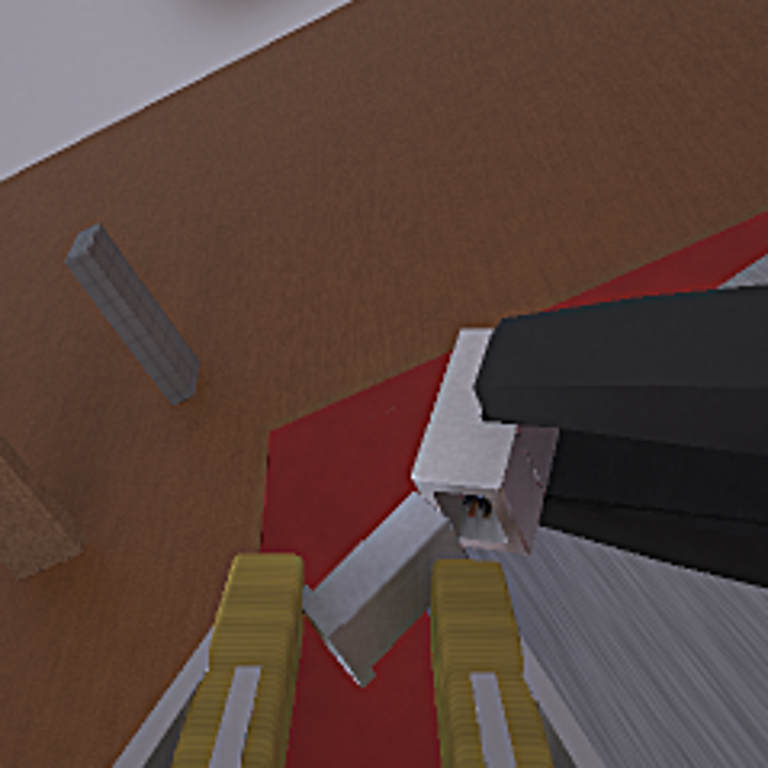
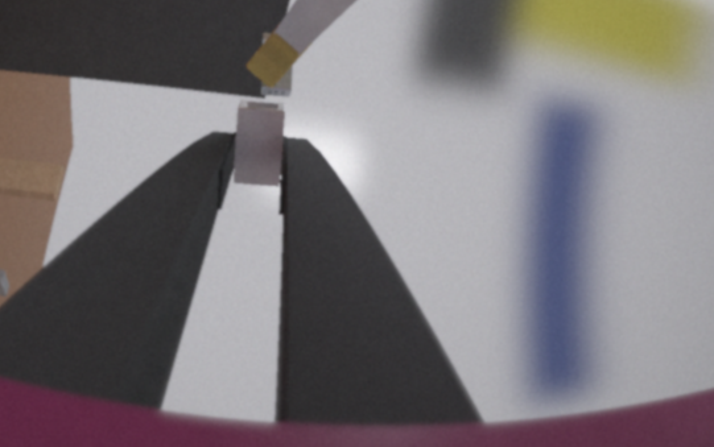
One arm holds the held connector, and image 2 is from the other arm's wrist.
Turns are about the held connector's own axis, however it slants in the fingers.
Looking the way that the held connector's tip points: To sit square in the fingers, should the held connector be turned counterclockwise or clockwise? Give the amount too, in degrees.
Clockwise, 32°

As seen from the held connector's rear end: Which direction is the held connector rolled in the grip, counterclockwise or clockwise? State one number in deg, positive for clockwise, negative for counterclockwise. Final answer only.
-32
